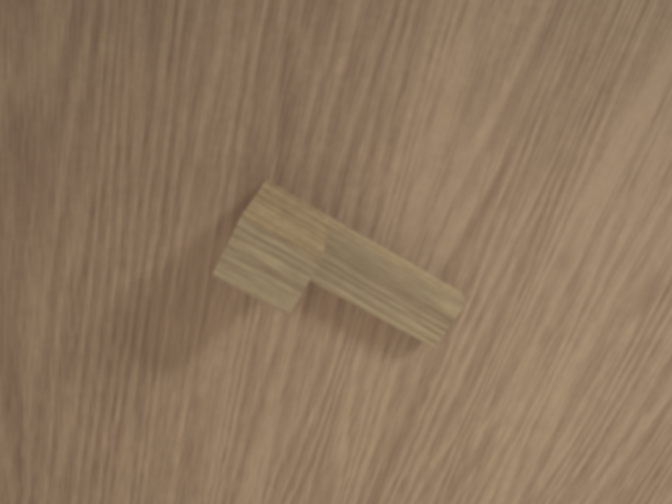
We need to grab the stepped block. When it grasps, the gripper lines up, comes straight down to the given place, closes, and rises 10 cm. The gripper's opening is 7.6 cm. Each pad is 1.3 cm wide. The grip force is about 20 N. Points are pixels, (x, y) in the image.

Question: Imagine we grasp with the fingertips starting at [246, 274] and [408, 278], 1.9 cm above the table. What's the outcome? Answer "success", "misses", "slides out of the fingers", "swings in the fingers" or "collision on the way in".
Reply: slides out of the fingers
